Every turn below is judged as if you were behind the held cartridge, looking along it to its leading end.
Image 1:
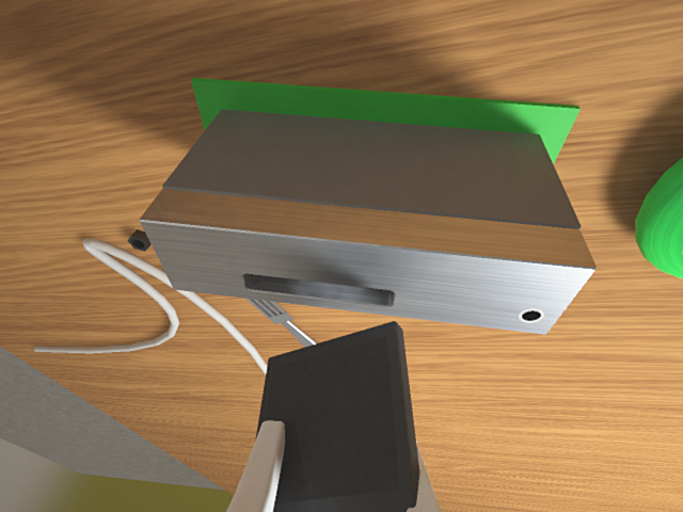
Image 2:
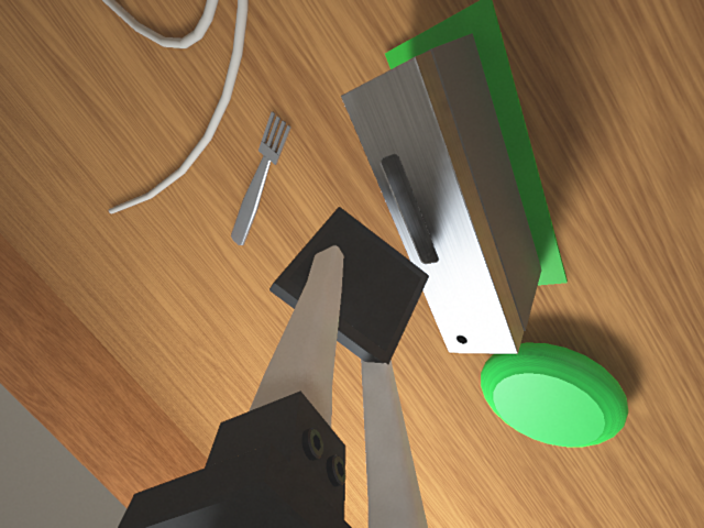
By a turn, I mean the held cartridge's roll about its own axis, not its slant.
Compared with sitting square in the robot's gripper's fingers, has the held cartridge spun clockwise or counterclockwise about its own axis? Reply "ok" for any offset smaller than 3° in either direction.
counterclockwise
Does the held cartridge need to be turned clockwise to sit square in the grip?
yes
